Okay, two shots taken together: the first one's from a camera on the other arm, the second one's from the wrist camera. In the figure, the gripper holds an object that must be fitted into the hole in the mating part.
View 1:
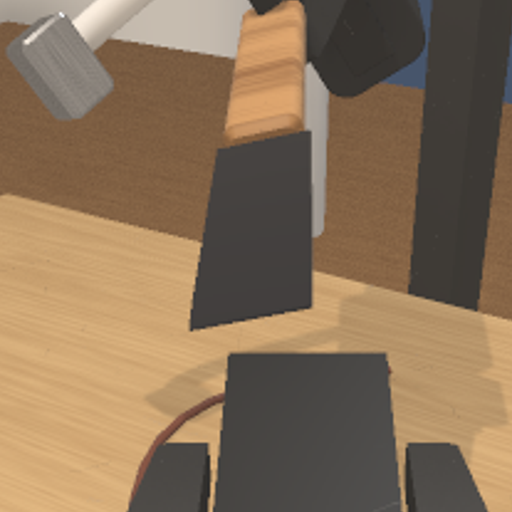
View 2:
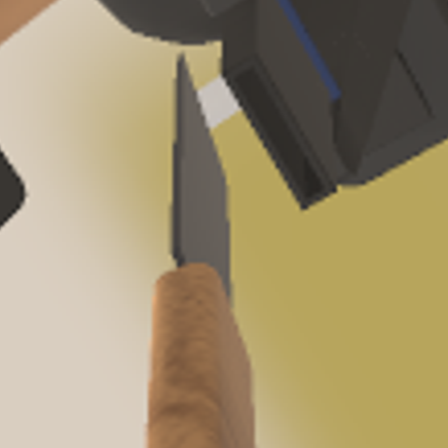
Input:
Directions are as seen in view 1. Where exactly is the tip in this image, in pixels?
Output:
[250, 318]
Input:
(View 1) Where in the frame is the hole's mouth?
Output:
[307, 367]
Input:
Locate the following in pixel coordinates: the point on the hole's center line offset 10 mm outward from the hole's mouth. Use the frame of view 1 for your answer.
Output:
[307, 332]
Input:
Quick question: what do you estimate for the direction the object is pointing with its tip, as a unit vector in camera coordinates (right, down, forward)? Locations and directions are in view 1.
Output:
[0.00, 0.63, -0.78]
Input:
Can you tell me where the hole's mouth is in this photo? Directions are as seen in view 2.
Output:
[280, 134]
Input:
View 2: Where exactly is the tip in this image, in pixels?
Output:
[202, 115]
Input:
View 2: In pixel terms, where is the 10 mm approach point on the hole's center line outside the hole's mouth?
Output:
[280, 159]
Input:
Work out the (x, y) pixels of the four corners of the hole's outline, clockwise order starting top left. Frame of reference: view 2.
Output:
[233, 77], [252, 66], [325, 189], [305, 200]
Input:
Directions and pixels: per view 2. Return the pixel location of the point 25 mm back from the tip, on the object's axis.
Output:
[202, 177]
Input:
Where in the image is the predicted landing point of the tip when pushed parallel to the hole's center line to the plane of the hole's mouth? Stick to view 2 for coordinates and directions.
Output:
[202, 112]
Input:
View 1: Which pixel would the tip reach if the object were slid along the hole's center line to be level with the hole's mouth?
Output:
[249, 323]
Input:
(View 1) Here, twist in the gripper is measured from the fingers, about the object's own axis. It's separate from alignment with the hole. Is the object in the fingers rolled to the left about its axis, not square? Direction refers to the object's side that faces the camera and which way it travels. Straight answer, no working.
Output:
No
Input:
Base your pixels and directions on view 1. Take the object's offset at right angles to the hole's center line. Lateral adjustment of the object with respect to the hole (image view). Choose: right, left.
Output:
Right
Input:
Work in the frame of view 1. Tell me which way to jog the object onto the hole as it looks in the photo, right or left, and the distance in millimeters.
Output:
Right, 9.5 millimeters
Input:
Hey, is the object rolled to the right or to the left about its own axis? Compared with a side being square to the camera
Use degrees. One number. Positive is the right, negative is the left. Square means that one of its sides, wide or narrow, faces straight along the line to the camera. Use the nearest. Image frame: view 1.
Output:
-18
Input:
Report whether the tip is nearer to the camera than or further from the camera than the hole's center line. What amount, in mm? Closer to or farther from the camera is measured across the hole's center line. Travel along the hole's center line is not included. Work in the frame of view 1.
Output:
8.0 mm nearer
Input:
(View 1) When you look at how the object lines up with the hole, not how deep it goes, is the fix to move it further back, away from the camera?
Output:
Yes
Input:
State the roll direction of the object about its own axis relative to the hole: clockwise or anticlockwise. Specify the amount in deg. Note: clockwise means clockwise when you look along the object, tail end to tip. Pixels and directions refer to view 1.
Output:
12 deg clockwise
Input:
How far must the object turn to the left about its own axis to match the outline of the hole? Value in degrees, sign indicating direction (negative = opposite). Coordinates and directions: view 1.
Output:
-12
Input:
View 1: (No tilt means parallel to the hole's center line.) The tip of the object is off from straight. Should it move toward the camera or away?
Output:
away
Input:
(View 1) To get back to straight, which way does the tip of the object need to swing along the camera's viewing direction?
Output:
Away from the camera
